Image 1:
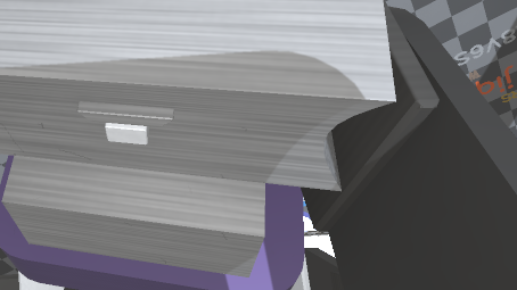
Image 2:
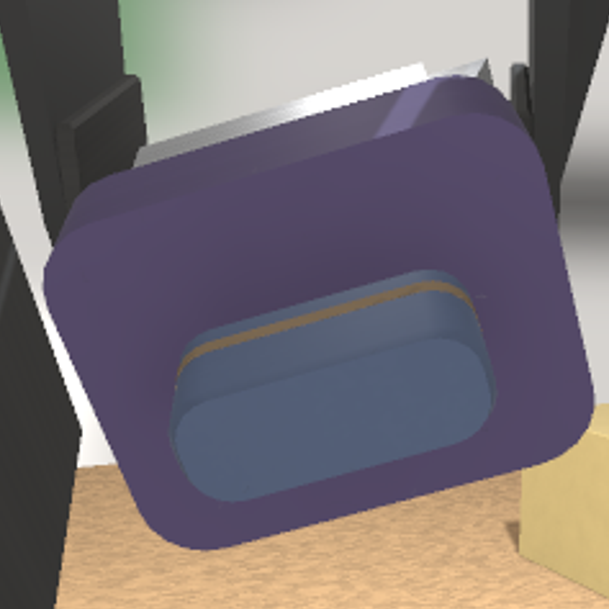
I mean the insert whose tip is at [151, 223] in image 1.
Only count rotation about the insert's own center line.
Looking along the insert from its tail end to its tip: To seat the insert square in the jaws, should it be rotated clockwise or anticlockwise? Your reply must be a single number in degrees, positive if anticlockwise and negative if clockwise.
+13
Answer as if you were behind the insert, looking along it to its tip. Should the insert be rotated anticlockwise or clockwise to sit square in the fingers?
Anticlockwise
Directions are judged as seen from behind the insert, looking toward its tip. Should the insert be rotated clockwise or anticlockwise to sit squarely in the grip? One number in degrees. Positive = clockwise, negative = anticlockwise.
-13
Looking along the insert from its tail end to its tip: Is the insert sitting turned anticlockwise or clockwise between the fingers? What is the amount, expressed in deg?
Clockwise, 13 degrees
